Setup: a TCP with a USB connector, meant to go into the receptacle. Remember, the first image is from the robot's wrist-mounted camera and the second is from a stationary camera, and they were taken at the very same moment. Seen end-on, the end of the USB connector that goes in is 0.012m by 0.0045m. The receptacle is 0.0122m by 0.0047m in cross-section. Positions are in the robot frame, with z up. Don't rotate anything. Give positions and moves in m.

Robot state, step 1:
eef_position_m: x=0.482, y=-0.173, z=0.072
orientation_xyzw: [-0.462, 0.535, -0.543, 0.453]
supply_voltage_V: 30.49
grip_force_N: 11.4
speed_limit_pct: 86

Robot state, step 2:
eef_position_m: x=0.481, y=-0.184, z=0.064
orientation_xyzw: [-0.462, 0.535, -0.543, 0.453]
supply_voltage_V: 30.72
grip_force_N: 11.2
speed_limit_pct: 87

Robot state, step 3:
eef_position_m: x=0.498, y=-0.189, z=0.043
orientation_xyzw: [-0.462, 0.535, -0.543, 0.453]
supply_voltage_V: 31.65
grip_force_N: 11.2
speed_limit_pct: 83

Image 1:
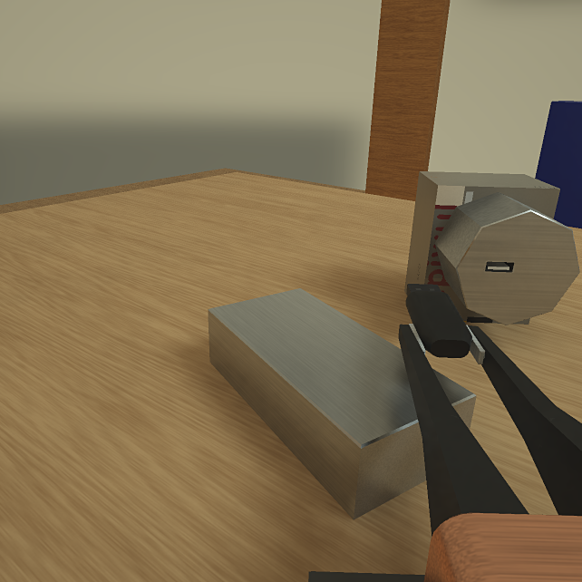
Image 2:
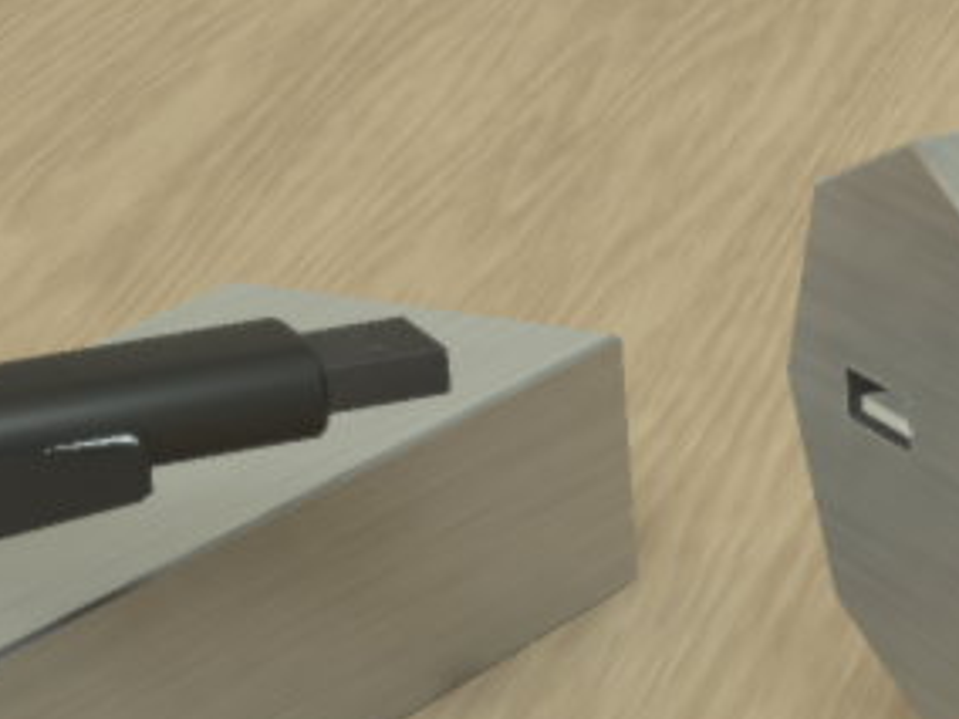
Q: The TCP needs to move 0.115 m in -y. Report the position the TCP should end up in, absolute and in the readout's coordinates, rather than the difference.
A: x=0.498, y=-0.304, z=0.043
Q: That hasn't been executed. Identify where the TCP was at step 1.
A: x=0.482, y=-0.173, z=0.072
